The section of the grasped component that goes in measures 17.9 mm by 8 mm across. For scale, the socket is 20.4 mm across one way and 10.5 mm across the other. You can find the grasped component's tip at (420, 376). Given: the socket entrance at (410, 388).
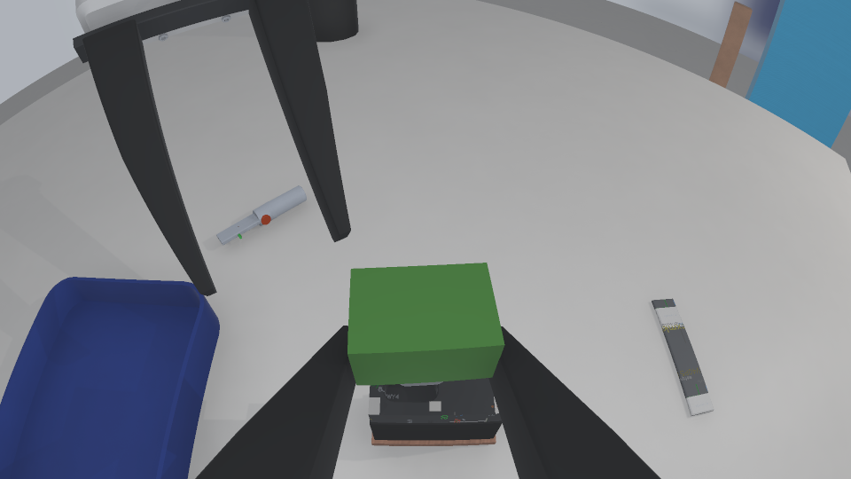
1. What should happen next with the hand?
Turn the grasped component 4° clockwise, as seen from its tail end. Move the grasped component 3.8 mm left and 1.2 mm towards the camera. Then guide it straight in.
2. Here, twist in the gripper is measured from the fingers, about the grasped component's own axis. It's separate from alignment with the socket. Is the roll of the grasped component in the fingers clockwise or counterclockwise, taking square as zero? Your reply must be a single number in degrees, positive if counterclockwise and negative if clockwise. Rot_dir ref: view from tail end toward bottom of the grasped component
4
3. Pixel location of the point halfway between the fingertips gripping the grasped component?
(422, 344)
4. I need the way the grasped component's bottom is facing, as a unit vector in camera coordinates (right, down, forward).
[-0.02, 0.69, 0.72]
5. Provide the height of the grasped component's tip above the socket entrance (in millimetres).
9.1
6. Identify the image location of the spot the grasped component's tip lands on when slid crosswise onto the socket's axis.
(410, 379)
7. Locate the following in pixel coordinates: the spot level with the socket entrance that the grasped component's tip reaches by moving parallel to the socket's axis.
(420, 385)
